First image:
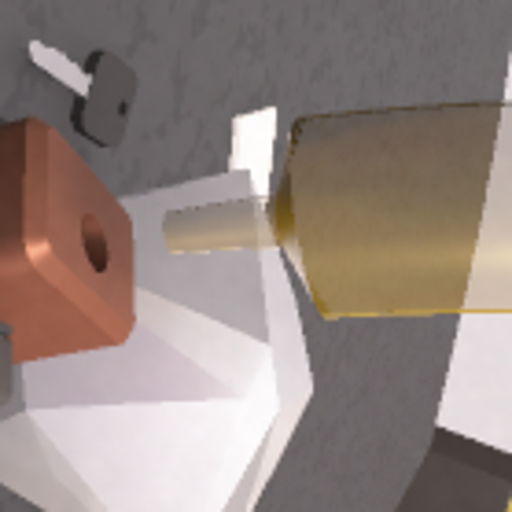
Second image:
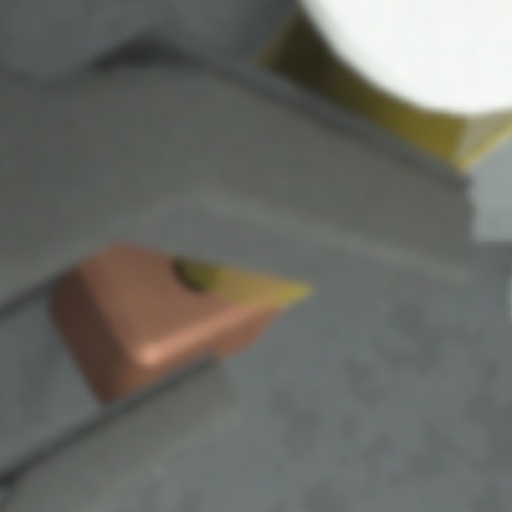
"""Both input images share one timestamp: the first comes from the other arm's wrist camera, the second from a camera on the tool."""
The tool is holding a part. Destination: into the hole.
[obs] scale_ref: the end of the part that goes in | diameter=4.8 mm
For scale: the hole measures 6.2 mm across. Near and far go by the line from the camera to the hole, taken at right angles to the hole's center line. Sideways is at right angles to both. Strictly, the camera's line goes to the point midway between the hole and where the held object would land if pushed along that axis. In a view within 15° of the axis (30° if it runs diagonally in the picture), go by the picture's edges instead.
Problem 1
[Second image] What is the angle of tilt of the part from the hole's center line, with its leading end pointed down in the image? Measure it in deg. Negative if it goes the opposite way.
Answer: -4

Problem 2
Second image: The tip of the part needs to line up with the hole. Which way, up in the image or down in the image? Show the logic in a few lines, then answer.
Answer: Leading end at (211, 262), hole at (199, 267)
Gap along the axis ≈ 8.4 mm
Pushed straight in, it lands at (189, 293)
Its miss has a component of 27.3 px down in the image
Scale that way ≈ 8.54 px/mm
Offset = 27.3 / 8.54 = 3.2 mm
=> up

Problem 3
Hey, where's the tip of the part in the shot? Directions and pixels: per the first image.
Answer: (170, 233)

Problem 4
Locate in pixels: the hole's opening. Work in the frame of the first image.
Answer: (94, 242)

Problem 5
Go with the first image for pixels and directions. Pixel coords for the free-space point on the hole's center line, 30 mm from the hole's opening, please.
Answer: (414, 191)

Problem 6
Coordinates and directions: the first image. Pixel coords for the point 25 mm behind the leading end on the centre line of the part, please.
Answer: (456, 208)

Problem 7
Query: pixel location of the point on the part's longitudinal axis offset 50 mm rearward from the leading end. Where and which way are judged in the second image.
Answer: (434, 35)

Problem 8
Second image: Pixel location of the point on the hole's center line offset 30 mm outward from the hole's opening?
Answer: (293, 137)

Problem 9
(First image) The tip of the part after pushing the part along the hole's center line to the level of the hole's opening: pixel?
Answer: (83, 250)
